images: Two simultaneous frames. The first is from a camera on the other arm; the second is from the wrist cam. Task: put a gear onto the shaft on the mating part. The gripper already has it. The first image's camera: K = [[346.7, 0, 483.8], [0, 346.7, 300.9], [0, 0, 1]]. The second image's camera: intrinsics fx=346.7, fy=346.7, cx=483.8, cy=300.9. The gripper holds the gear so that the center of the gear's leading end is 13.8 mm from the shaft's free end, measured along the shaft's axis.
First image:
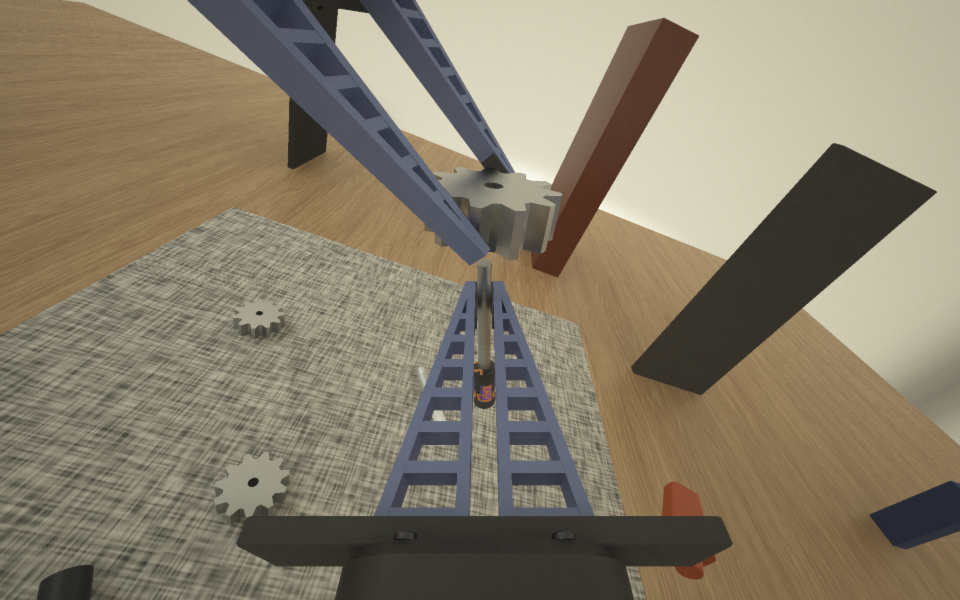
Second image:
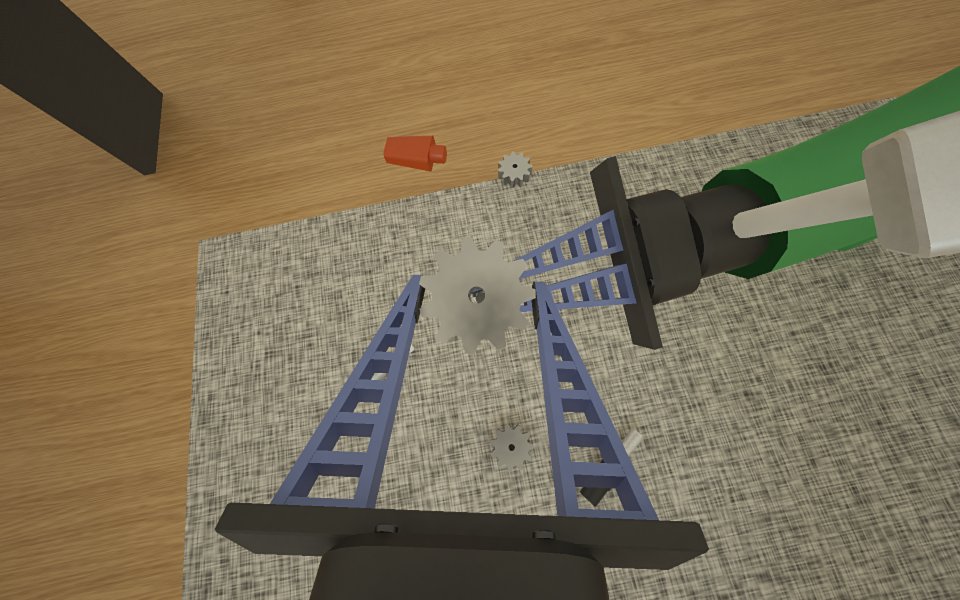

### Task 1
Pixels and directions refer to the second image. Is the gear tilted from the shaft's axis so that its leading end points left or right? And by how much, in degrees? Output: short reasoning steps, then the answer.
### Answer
Leading end at (478, 297)
10 mm back along its center line: (477, 295)
If it were straight, that would be at (478, 298)
The difference has a component of 0.8 px left
At about 2.3 px/mm, that's 0.8 / 2.3 = 0.3 mm
Its rear end leans asin(0.3 / 10) = 2° that way, so its leading end points right
So: right, 2°
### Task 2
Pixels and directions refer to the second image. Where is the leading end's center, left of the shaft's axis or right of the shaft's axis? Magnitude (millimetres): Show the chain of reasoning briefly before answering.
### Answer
Leading end at (478, 297), shaft at (481, 298)
Gap along the axis ≈ 13.8 mm
Pushed straight on, it lands at (478, 295)
Its miss has a component of 3.4 px left
Scale that way ≈ 1.99 px/mm
Offset = 3.4 / 1.99 = 1.7 mm
So: left, 1.7 mm
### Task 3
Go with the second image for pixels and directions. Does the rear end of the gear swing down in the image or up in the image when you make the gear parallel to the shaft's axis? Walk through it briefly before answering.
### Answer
Leading end at (478, 297)
10 mm back along its center line: (477, 295)
If it were straight, that would be at (478, 298)
The difference has a component of 2.1 px up in the image
At about 2.3 px/mm, that's 2.1 / 2.3 = 0.9 mm
Its rear end leans asin(0.9 / 10) = 5° that way, so its leading end points down in the image
So: down
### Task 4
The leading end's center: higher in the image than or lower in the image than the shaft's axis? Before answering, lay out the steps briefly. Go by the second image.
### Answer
Leading end at (478, 297), shaft at (481, 298)
Gap along the axis ≈ 13.8 mm
Pushed straight on, it lands at (478, 295)
Its miss has a component of 2.6 px up in the image
Scale that way ≈ 1.99 px/mm
Offset = 2.6 / 1.99 = 1.3 mm
So: higher
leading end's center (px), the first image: (488, 229)
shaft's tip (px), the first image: (484, 263)
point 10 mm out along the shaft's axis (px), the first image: (484, 240)
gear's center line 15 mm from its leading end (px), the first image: (493, 191)
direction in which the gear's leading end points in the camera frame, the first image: [-0.10, 0.82, 0.57]
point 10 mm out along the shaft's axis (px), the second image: (481, 299)
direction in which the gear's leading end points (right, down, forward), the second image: [0.02, 0.04, 1.00]
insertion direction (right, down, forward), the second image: [-0.02, -0.06, 1.00]
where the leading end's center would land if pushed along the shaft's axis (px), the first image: (488, 261)
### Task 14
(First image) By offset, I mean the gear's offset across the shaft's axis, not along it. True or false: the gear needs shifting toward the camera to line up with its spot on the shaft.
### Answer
True
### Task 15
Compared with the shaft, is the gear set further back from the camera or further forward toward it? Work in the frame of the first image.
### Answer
Further back
